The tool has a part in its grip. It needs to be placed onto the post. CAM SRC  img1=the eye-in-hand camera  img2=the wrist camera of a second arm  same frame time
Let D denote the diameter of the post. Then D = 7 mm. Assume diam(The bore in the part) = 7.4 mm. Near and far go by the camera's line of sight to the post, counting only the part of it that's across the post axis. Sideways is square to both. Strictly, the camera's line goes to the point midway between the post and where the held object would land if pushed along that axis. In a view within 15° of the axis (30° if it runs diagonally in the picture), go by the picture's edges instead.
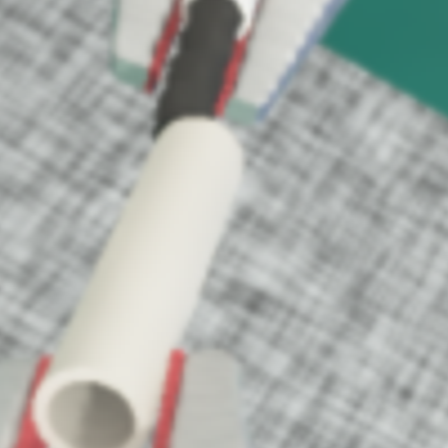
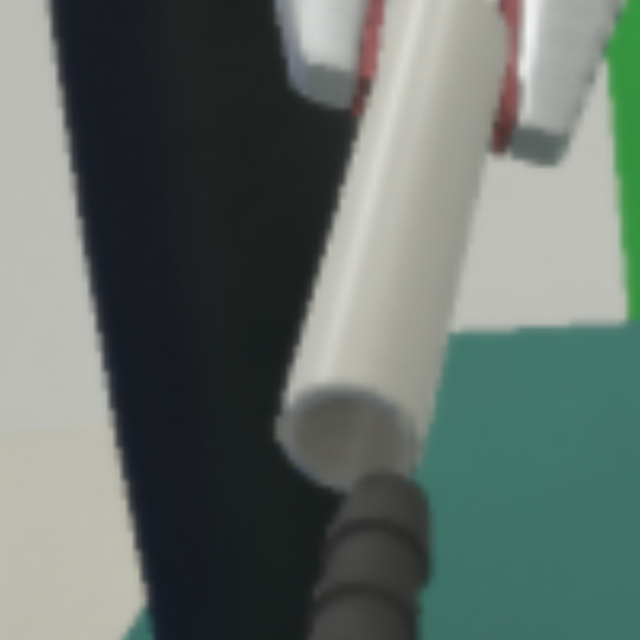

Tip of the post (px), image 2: [388, 506]
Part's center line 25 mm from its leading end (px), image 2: [404, 224]
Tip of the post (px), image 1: [177, 139]
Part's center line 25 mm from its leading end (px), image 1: [153, 267]
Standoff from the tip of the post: 5.1 mm
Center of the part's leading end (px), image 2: [350, 441]
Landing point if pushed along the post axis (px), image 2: [340, 481]

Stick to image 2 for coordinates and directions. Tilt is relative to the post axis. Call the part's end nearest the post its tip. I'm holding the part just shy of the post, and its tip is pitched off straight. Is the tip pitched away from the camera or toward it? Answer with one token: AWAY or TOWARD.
AWAY

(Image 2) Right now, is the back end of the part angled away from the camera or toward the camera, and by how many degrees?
Toward the camera, 9 degrees
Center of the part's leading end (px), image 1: [199, 158]
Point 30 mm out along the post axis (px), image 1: [125, 306]
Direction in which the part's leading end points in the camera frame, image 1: [0.03, -0.52, 0.85]

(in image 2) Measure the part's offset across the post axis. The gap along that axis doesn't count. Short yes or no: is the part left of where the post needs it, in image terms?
Yes

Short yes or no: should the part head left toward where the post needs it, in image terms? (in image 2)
No

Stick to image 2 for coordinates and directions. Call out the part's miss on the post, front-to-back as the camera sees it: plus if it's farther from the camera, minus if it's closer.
-1.0 mm

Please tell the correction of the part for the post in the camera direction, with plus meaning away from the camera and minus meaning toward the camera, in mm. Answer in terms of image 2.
+1.0 mm
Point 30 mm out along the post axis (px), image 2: [434, 289]
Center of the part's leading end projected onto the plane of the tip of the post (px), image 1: [206, 132]
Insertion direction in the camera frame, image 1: [0.03, -0.65, 0.76]

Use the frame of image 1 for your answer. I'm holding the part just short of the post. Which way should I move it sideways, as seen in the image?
Left.
